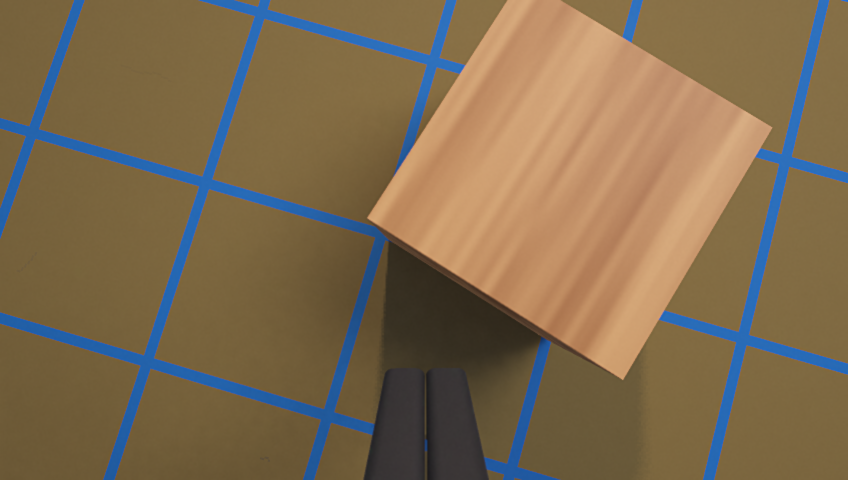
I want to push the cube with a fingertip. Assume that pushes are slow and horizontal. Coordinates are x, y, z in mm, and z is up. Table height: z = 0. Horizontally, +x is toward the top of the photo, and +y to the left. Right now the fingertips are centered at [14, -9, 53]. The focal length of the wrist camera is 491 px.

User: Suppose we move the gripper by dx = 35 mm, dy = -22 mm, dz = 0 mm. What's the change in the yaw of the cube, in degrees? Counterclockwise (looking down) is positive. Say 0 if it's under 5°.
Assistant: 0

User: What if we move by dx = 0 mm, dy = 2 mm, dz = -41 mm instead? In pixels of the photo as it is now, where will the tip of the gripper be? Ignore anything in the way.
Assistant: [417, 365]

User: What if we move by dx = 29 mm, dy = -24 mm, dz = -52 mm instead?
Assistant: [501, 267]

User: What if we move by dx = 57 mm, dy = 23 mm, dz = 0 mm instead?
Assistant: [319, 131]

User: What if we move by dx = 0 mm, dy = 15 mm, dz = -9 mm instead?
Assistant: [357, 390]

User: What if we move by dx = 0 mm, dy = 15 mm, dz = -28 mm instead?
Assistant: [369, 373]

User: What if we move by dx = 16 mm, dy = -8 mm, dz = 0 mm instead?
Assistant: [461, 322]

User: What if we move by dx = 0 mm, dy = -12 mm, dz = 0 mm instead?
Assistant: [484, 399]
